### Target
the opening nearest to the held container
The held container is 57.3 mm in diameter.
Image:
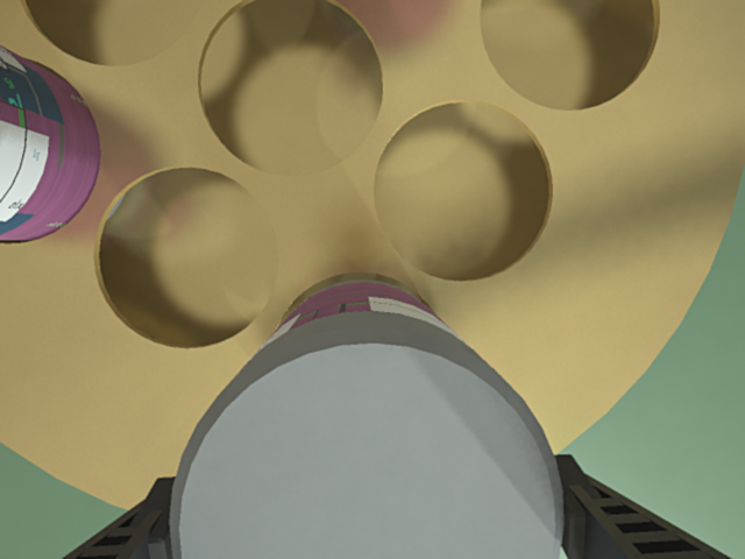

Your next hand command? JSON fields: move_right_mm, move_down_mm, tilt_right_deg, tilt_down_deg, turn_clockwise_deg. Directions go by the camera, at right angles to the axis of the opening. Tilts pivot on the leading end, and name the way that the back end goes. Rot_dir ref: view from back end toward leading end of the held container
{"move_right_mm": -0.7, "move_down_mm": -0.6, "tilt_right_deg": 0, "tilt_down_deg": 0, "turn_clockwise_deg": 0}
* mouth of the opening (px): [359, 361]
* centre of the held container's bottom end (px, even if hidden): [362, 367]
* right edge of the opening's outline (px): [448, 360]
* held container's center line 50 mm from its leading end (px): [364, 414]
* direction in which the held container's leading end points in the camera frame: [-0.04, -0.06, 1.00]

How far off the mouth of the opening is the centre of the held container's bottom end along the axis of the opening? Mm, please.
Hard to tell from nearly end-on: about 0 to 20 mm. A look from the side would settle it.
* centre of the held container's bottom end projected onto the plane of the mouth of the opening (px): [361, 362]
